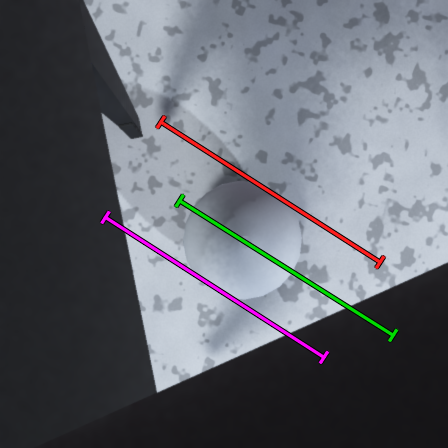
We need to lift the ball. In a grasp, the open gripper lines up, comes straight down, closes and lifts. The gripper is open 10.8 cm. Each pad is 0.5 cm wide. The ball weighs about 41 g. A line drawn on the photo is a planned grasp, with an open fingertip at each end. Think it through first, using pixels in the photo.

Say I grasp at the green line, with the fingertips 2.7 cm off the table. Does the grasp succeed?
Open fingertips: (179, 200) and (393, 335)
Way in: clear.
The fingers overlap it by 2.3 cm from their tips.
Width at the pads: 5.0 cm
Once gripped, the pads press on it about 10° from head-on.
Weight: about 41 g
Center of mass: (242, 239), 0.1 cm horizontally from the middle of where it's gripped
The pads can hold that.
Answer: Yes
